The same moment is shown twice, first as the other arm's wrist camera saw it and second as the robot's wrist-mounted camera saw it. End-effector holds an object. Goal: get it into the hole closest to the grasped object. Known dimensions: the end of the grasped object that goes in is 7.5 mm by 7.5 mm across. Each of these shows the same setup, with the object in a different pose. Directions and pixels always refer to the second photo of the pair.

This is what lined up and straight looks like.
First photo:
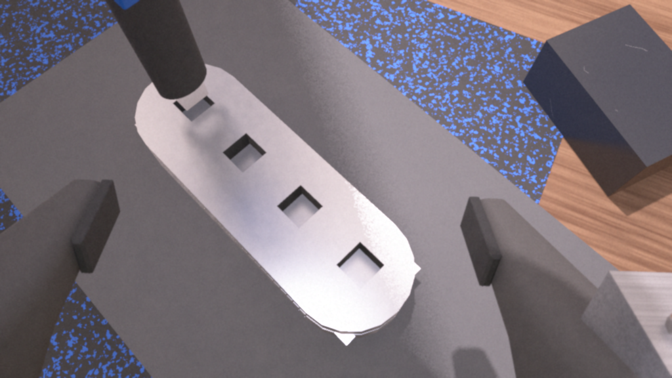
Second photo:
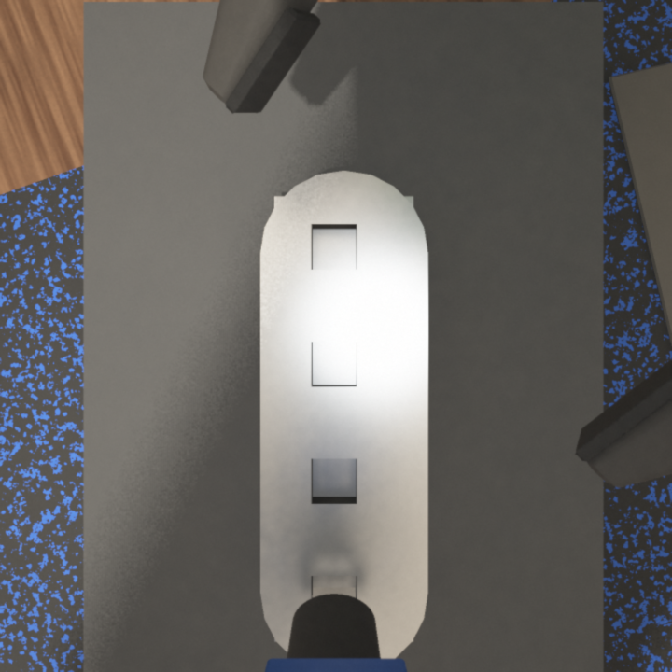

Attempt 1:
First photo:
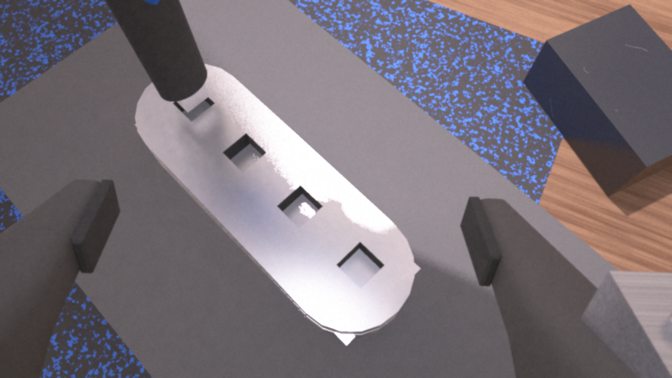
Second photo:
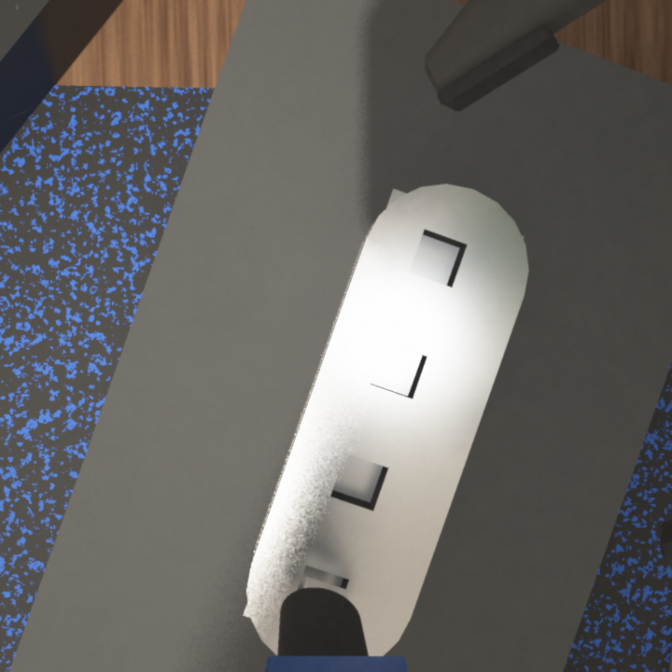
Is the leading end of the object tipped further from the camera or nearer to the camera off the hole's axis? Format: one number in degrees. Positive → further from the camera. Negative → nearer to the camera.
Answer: 0.0

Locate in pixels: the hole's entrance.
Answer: (320, 594)

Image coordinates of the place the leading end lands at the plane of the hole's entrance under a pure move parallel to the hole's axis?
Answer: (319, 595)

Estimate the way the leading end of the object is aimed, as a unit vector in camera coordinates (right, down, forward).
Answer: [-0.05, -0.02, 1.00]

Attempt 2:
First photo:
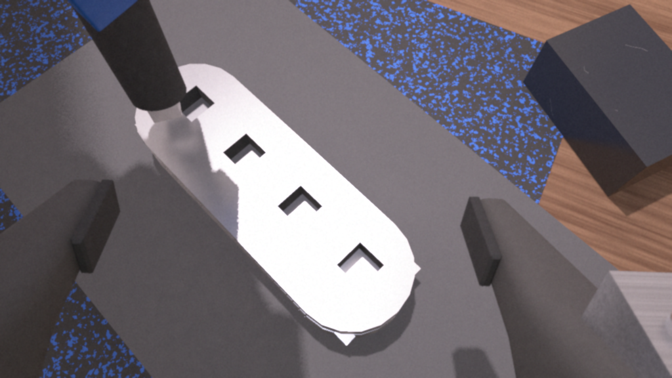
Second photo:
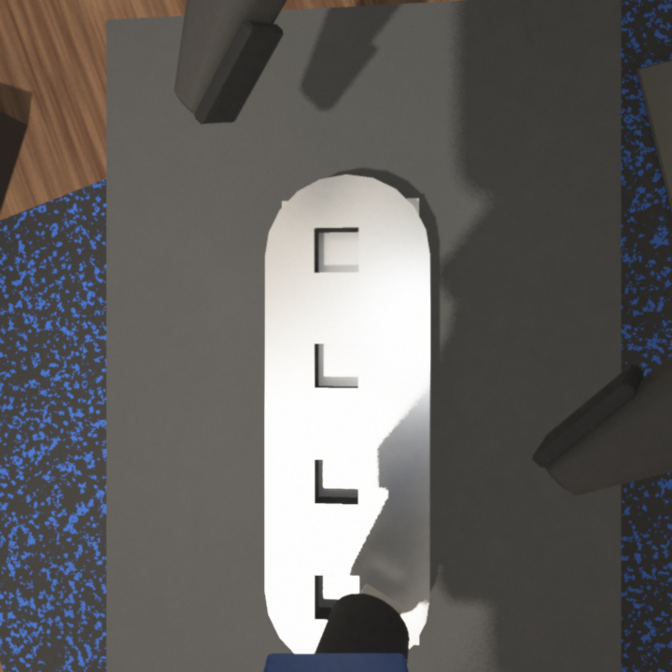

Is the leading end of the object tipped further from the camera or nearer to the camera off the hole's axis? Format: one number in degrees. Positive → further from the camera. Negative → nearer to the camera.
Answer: 0.1

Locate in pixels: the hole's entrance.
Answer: (336, 598)

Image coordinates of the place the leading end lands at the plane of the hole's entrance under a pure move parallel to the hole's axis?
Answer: (375, 599)

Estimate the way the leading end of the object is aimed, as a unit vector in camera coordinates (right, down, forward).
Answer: [0.14, 0.01, 0.99]
